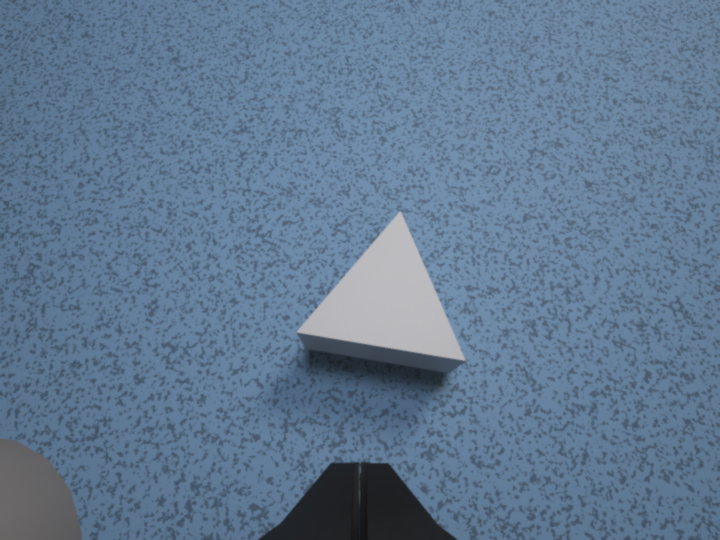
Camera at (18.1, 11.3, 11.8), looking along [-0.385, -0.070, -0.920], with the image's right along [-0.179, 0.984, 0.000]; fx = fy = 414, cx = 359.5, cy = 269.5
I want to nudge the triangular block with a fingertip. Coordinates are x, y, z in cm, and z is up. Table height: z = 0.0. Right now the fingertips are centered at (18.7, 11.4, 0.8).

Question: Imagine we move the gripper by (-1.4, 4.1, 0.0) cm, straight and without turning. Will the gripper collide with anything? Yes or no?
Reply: No
